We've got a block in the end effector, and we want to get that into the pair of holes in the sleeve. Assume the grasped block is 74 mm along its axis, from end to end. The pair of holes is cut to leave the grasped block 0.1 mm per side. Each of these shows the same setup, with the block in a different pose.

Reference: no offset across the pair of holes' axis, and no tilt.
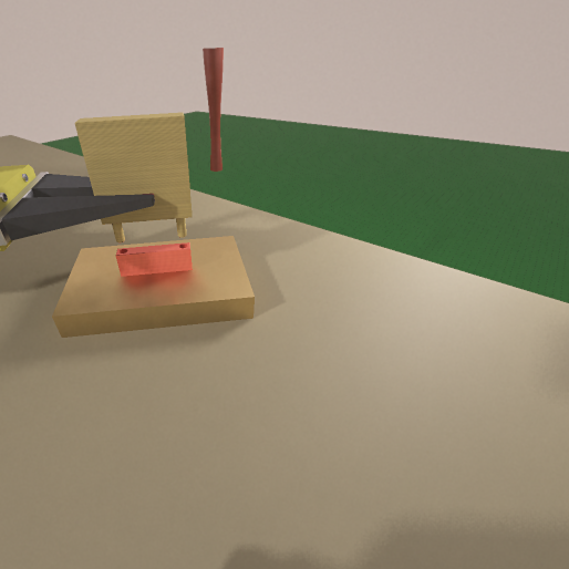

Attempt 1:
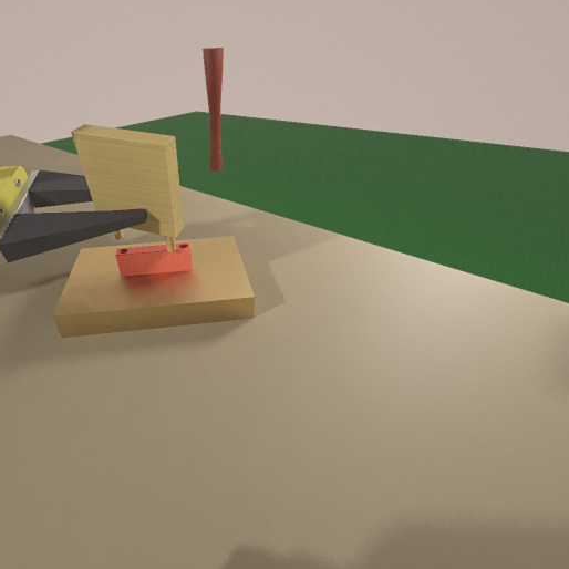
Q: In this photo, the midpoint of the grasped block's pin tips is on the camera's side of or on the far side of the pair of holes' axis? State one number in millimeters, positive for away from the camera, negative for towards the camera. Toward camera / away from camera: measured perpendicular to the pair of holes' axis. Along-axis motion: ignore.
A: 5.6
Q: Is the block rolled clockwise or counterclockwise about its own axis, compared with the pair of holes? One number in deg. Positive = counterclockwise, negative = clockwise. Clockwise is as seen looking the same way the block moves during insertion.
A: -27
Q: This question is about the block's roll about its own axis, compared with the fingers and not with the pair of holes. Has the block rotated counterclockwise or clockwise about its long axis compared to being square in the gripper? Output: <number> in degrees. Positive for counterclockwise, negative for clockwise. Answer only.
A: -27
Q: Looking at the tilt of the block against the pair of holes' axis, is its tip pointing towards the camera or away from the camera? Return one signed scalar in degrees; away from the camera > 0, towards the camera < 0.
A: 9
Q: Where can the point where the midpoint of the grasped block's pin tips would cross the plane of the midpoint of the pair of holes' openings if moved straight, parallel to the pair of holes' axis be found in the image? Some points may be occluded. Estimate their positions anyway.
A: (145, 245)
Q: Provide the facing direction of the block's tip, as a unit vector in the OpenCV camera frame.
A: [0.01, 0.68, 0.73]

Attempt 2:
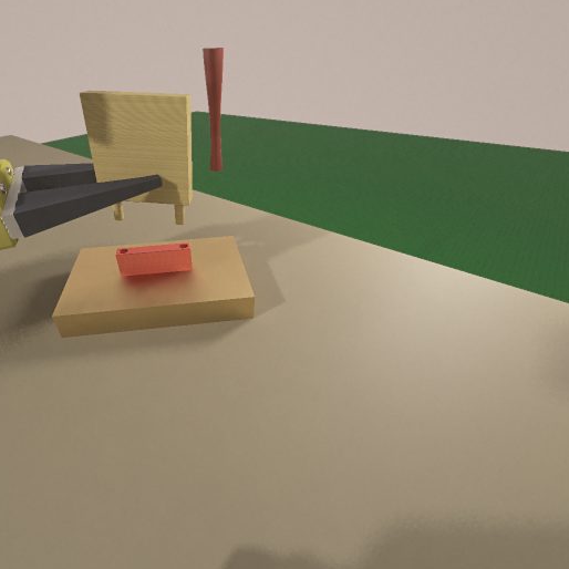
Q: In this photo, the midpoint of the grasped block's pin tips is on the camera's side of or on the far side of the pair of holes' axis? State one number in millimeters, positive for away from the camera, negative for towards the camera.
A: 4.8
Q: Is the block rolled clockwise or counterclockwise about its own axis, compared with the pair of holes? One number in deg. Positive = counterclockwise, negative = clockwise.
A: -13
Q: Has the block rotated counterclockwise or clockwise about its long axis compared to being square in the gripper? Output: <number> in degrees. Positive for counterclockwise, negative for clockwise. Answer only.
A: -29
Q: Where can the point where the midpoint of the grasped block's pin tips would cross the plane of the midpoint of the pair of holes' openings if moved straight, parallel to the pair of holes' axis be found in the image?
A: (153, 245)
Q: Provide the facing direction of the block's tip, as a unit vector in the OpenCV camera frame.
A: [-0.02, 0.79, 0.62]

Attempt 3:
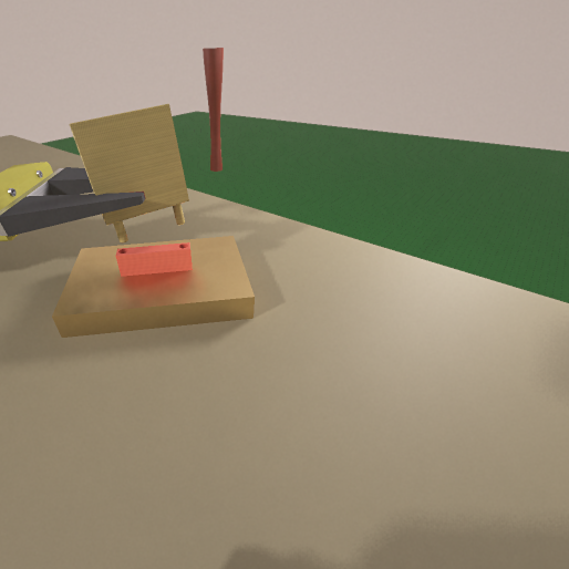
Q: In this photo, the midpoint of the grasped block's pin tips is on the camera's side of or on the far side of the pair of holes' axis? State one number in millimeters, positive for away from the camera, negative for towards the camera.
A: 7.1
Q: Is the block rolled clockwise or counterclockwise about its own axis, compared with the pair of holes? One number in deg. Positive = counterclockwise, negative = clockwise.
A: 19
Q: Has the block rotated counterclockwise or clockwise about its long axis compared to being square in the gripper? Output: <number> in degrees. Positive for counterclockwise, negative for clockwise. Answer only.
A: 30
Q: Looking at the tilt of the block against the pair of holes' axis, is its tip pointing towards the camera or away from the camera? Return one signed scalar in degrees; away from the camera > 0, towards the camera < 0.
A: -7
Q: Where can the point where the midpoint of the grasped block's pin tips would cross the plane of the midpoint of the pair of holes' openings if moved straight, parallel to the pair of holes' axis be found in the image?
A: (155, 243)
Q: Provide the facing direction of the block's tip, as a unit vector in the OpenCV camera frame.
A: [0.17, 0.83, 0.53]

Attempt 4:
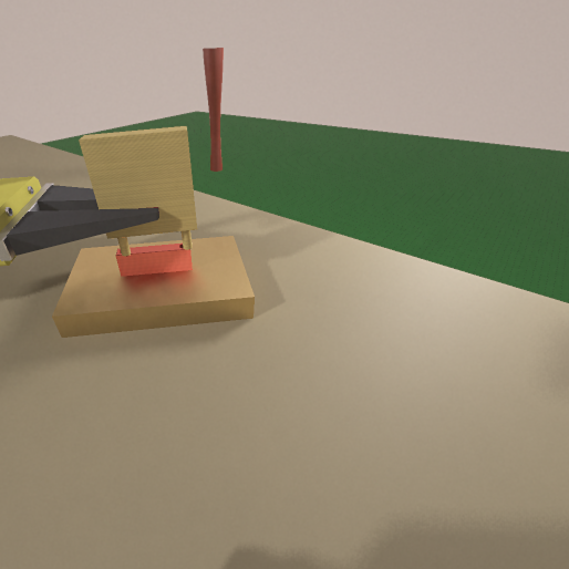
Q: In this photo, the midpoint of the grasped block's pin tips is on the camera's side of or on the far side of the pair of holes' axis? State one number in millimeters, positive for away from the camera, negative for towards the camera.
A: -6.9
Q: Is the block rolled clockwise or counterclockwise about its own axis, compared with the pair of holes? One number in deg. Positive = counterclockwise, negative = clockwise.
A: -1
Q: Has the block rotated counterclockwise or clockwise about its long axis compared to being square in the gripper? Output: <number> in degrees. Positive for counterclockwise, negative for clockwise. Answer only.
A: 0
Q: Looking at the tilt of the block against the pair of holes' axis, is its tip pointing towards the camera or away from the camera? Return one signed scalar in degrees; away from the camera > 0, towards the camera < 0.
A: -2
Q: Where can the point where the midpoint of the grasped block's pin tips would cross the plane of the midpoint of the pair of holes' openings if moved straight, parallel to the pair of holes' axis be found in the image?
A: (157, 252)
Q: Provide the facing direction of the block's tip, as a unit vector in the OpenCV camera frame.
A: [0.07, 0.80, 0.60]

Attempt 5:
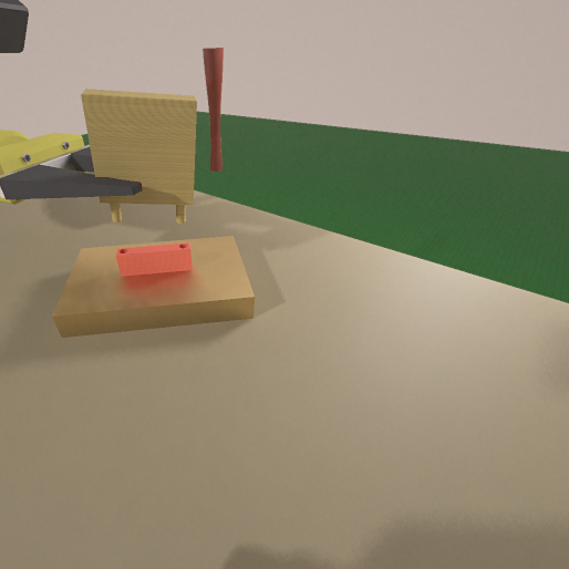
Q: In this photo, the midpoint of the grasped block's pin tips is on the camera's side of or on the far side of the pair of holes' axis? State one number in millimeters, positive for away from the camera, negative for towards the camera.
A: 3.8
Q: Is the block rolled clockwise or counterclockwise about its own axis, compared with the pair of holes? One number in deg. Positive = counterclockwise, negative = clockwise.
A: 0
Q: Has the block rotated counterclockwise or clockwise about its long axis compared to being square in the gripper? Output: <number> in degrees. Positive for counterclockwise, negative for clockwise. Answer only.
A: 30
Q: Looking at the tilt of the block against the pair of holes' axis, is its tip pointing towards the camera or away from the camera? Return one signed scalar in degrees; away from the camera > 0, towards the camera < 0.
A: 6
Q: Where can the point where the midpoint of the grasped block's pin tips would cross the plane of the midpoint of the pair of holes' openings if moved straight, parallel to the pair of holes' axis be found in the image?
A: (153, 245)
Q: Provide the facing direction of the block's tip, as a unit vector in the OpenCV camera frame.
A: [-0.07, 0.73, 0.68]

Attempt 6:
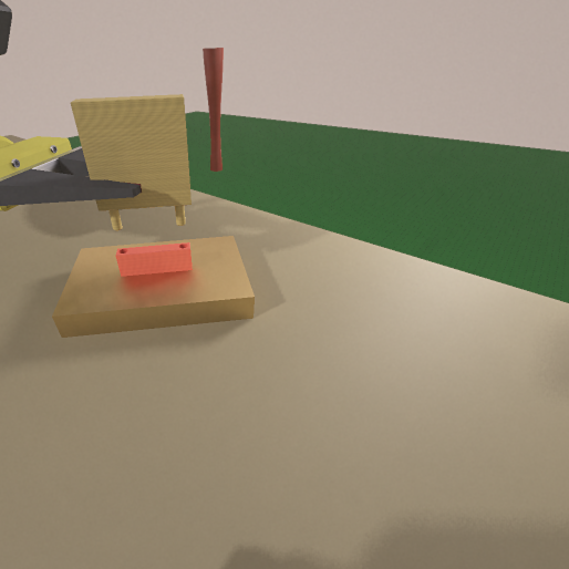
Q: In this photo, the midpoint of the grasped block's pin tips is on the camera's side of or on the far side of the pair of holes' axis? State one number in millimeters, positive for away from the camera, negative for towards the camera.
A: -0.1
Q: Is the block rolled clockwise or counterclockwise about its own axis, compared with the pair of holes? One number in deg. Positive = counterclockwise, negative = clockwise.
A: 0
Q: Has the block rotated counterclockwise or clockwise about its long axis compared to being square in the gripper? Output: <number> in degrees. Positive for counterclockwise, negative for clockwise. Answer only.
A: 25
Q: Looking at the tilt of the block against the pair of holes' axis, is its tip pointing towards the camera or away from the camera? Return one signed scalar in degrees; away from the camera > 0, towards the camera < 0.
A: 0
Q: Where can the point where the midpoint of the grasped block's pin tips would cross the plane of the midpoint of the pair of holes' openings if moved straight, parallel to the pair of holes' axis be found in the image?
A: (153, 248)
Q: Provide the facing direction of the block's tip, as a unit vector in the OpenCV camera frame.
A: [0.03, 0.78, 0.62]

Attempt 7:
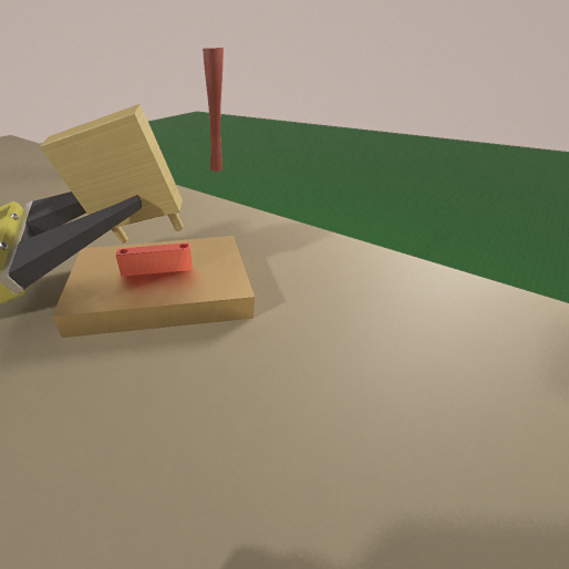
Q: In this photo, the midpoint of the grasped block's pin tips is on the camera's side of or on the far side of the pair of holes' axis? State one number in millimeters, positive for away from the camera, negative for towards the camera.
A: 0.0
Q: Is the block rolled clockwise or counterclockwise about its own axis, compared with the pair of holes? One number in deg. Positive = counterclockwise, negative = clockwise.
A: -13
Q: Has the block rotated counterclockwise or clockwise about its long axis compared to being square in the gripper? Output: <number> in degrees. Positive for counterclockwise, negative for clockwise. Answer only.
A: -20
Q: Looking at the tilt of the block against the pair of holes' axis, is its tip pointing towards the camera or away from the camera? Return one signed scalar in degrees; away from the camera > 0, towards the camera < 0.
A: 6
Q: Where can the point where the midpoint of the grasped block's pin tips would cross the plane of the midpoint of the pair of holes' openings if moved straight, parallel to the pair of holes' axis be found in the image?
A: (153, 248)
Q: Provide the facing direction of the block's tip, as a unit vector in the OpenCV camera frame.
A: [0.31, 0.63, 0.71]
